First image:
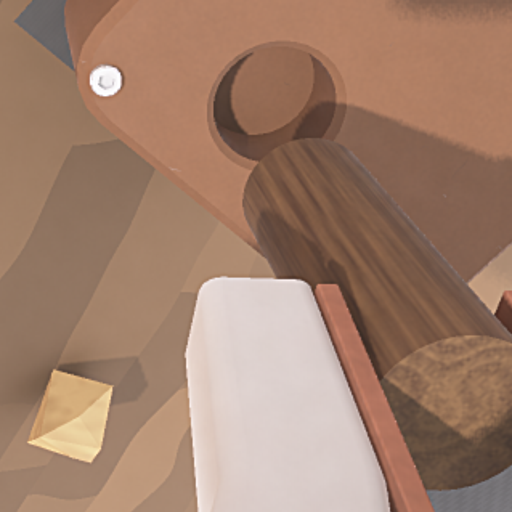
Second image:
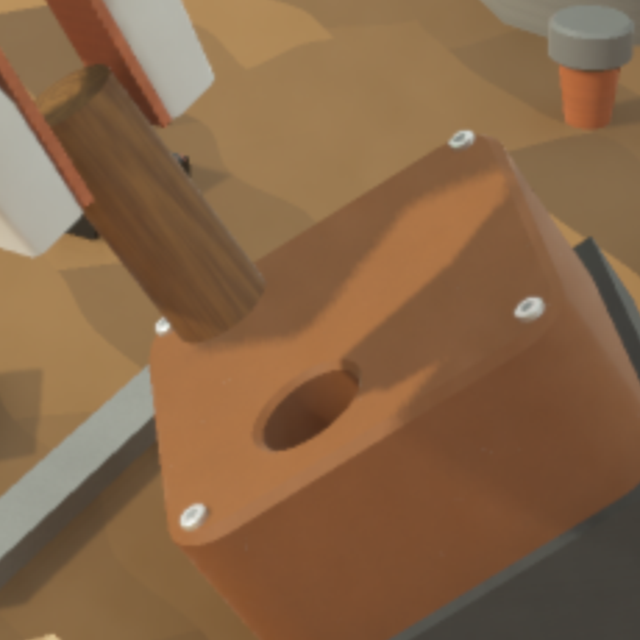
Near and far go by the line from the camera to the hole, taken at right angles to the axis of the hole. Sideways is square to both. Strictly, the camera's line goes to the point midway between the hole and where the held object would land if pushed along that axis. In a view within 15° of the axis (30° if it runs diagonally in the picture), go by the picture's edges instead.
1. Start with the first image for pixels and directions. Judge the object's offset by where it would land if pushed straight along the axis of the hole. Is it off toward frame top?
No

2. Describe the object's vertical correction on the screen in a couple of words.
Move it up

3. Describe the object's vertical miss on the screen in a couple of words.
Too far down

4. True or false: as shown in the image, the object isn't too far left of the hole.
False
